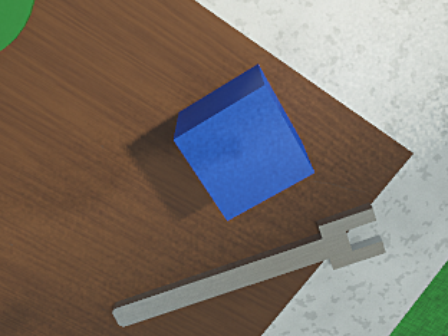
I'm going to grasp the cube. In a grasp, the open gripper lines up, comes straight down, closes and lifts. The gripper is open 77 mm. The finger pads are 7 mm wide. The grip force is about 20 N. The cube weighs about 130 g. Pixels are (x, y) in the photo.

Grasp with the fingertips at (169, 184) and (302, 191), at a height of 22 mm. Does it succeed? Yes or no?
No
